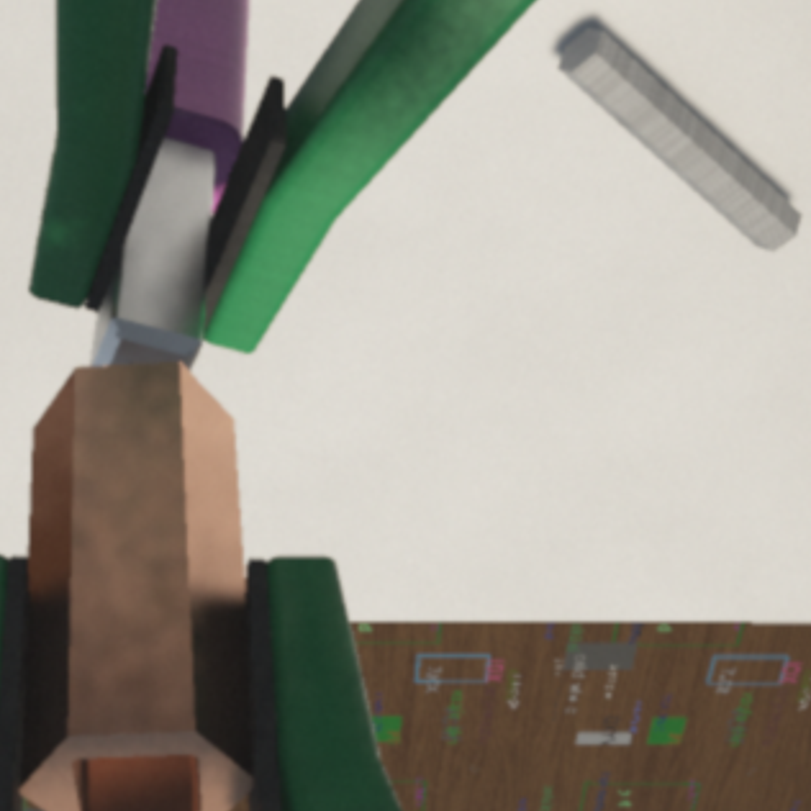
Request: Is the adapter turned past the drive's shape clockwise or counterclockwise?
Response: counterclockwise
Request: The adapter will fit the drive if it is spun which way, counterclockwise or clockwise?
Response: clockwise
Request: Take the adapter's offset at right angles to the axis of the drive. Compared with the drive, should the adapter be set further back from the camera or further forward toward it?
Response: Further back
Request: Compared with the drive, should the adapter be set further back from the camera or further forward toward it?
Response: Further back
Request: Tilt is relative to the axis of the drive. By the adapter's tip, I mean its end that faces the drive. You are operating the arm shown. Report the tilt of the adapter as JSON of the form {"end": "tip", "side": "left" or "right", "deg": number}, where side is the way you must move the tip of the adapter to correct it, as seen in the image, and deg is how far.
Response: {"end": "tip", "side": "right", "deg": 5}
